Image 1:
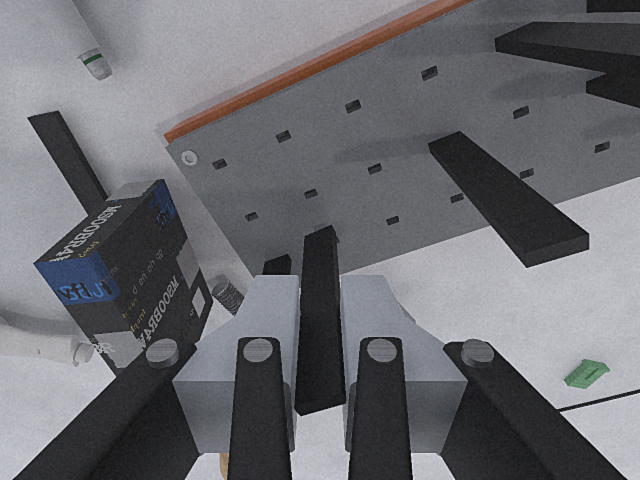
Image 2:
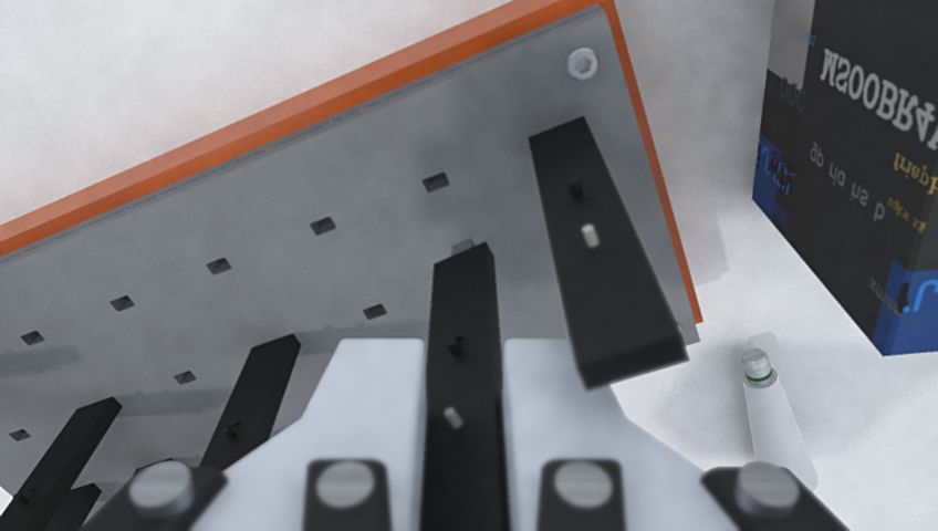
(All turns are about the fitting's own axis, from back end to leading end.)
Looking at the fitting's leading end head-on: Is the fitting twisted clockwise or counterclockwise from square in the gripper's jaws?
clockwise

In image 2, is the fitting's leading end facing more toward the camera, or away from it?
away

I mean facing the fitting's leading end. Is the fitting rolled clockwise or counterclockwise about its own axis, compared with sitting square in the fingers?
clockwise

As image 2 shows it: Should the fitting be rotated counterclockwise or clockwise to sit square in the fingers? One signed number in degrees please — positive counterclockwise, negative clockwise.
-27

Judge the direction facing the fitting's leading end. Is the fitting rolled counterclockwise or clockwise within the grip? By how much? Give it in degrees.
clockwise, 27°
